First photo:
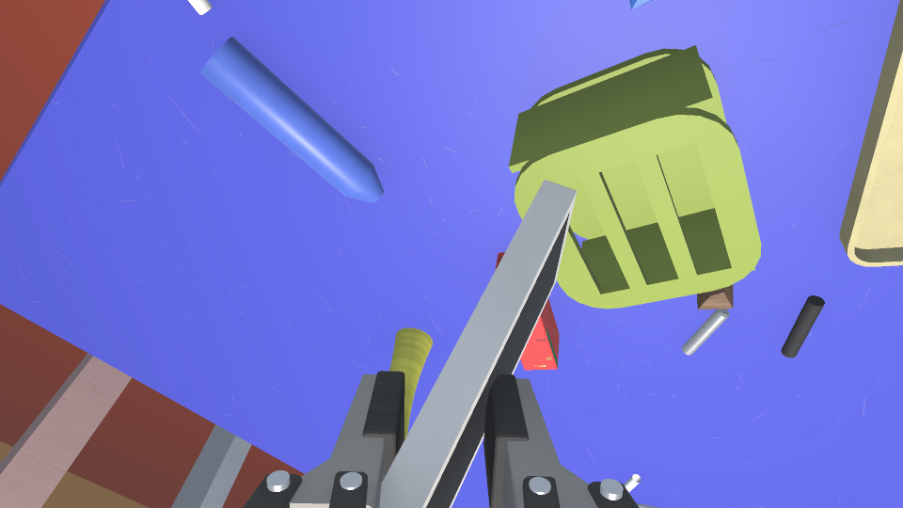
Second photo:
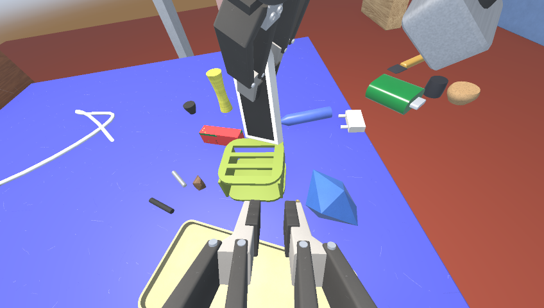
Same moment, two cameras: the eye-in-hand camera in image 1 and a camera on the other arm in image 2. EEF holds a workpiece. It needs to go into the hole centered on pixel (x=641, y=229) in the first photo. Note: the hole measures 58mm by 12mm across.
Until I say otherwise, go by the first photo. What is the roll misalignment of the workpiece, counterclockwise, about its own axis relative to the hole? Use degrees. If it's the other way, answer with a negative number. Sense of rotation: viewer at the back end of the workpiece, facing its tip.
-30
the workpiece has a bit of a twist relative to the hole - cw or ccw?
cw
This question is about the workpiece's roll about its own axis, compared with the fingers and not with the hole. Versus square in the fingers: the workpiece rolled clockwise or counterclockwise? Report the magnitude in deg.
counterclockwise, 5 deg
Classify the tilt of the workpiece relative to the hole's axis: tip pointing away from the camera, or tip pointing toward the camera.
toward
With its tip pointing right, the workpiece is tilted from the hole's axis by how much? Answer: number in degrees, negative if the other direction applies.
19
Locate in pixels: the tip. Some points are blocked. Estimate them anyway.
(551, 234)
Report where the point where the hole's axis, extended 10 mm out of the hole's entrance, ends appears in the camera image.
(643, 248)
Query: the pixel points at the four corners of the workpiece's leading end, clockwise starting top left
(546, 180), (575, 190), (555, 278), (533, 269)
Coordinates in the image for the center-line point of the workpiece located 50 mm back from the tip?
(492, 354)
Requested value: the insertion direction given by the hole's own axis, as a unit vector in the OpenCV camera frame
[0.18, -0.70, 0.69]
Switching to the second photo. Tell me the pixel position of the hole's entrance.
(250, 159)
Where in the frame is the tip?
(263, 139)
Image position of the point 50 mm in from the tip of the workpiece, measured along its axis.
(257, 102)
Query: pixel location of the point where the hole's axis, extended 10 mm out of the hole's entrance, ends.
(249, 154)
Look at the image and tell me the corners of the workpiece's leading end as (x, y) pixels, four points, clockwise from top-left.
(246, 137), (251, 134), (282, 141), (278, 144)
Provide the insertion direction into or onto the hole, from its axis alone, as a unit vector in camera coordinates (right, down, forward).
[0.11, 0.64, 0.76]
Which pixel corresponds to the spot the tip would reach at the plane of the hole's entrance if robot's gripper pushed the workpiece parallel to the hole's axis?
(264, 143)
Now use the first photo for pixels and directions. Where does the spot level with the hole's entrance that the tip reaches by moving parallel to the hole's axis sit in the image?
(552, 220)
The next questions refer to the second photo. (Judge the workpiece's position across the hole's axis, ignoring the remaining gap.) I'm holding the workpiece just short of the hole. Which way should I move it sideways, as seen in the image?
Left.
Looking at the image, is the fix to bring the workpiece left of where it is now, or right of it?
The fix is to bring it left.
